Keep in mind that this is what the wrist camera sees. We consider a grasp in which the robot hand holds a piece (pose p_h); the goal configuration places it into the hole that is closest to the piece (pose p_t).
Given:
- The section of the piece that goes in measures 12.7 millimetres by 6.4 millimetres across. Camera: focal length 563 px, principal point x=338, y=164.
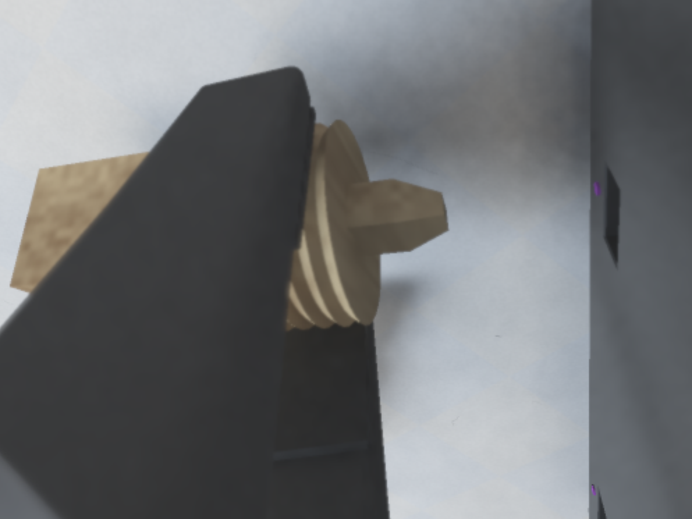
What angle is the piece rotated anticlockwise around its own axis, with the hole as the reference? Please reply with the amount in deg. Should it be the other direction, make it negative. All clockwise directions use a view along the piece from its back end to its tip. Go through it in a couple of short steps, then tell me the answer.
Across its tip, its midline runs from x=444, y=201 to x=446, y=222
Matched to the hole, that would run from x=444, y=204 to x=445, y=219
So it's rolled about 31° clockwise
Answer: -31

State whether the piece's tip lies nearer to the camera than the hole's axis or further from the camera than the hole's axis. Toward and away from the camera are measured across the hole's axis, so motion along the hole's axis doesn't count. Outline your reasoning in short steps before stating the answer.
Tip at x=445, y=211, hole at x=611, y=215
Gap along the axis ≈ 21.9 mm
Pushed straight in, it lands at x=612, y=194
Its miss has a component of 4.2 px nearer to the camera
Scale that way ≈ 1.75 px/mm
Offset = 4.2 / 1.75 = 2.4 mm
Answer: Nearer

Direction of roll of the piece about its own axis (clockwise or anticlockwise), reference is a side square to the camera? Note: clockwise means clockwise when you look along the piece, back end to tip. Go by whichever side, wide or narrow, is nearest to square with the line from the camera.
Anticlockwise

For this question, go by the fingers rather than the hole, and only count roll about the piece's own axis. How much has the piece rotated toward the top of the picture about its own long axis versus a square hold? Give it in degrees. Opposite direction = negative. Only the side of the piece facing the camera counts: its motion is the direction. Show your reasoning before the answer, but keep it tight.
Across its tip, its midline runs from x=444, y=201 to x=446, y=222
Square in the fingers, that would run from x=444, y=204 to x=445, y=219
So it's rolled about 31° toward the bottom of the picture
Answer: -31
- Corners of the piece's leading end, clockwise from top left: x=441, y=192, x=446, y=209, x=448, y=230, x=444, y=214
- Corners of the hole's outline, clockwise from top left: x=605, y=162, x=619, y=191, x=616, y=268, x=603, y=236
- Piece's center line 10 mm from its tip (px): x=376, y=219
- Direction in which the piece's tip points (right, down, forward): [0.96, -0.13, -0.23]
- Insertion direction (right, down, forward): [0.97, -0.12, -0.22]
